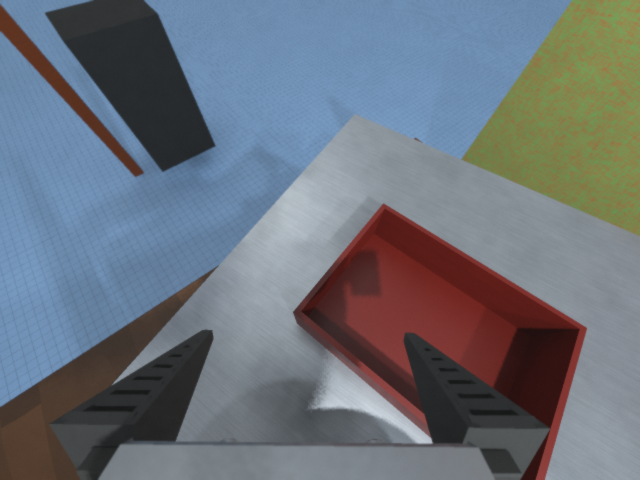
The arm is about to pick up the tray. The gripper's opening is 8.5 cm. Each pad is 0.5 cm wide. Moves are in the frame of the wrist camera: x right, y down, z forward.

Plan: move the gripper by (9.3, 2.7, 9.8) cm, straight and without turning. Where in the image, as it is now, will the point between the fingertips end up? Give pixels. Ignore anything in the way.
(425, 323)

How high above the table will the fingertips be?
1.3 cm

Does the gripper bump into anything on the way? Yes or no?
Yes
